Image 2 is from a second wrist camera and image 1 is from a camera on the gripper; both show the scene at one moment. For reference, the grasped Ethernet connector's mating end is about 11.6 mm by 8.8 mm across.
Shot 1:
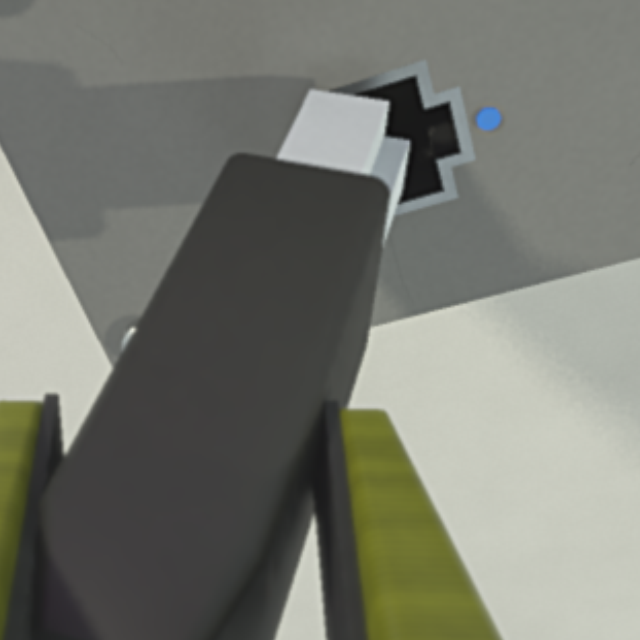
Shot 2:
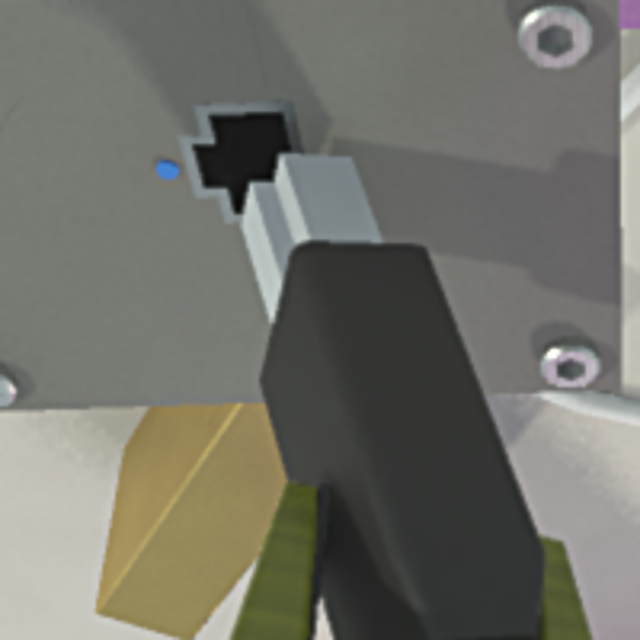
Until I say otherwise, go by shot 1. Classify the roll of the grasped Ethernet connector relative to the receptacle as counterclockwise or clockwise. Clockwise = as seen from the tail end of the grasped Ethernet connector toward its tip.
Clockwise
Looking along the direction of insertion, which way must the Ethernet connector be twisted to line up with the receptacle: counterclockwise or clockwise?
counterclockwise
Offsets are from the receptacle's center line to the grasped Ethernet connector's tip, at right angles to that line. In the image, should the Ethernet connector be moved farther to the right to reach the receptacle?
Yes
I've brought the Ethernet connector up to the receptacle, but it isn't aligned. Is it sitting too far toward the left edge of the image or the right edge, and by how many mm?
The left edge, 4.3 mm
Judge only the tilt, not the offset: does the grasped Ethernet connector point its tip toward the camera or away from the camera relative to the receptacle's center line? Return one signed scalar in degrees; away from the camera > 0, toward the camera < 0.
-1
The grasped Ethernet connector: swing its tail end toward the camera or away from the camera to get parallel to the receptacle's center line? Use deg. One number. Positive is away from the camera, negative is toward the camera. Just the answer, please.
-1
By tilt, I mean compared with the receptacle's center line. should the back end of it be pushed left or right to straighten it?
right
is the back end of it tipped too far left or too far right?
left
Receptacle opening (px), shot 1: [392, 146]
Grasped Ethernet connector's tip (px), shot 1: [343, 153]
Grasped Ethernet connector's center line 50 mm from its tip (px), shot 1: [147, 626]
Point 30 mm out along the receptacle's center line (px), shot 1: [440, 349]
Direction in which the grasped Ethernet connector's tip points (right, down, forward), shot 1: [0.33, -0.66, 0.67]
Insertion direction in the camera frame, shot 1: [0.06, -0.62, 0.78]
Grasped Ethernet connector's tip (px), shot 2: [303, 204]
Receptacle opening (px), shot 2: [257, 164]
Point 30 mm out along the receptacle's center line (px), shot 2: [223, 408]
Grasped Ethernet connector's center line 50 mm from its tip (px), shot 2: [446, 630]
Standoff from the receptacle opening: 3.1 mm
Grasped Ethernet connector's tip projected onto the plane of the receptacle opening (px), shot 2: [306, 181]
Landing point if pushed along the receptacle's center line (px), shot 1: [340, 137]
